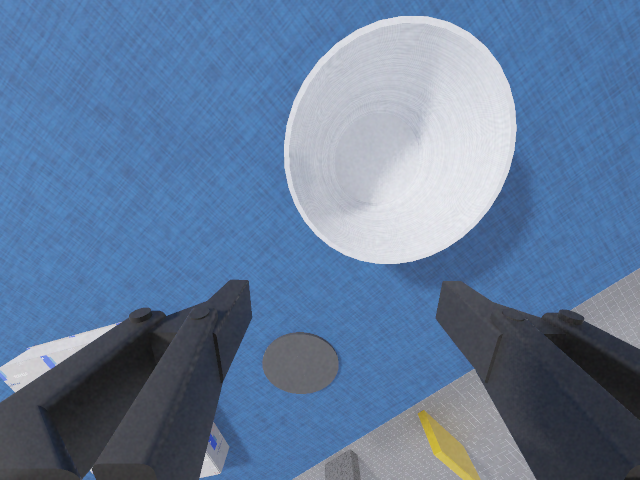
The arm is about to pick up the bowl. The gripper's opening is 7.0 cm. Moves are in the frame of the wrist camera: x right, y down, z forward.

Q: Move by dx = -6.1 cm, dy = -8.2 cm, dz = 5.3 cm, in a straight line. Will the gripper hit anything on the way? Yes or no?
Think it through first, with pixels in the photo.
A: Path of the gripper's tip: (344, 300) to (234, 141)
Height above the table: 16.3 cm to 8.7 cm
Nothing is in the way.
Answer: No
